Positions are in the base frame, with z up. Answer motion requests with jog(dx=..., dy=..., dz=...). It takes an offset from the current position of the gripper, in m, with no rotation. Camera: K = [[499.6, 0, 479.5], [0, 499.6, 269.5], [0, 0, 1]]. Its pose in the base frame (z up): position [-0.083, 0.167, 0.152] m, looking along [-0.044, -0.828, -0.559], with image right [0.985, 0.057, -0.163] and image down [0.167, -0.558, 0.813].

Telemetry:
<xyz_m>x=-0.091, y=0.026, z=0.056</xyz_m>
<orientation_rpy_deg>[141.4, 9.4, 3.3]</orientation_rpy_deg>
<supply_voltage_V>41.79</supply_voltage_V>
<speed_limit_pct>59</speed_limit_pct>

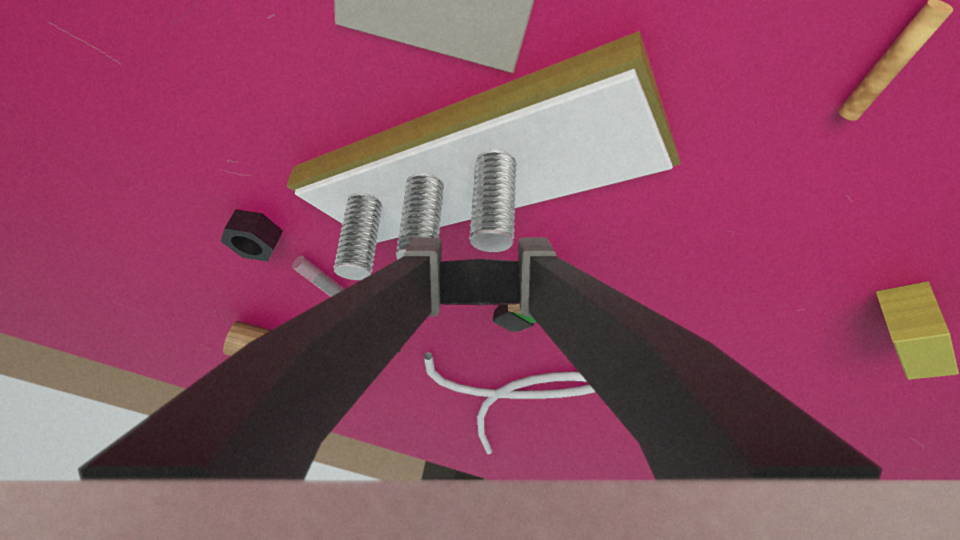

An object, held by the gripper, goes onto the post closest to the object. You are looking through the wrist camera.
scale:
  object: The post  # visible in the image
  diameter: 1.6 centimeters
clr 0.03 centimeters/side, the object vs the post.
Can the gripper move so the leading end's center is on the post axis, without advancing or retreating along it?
jog(dx=0.004, dy=-0.003, dz=-0.001)
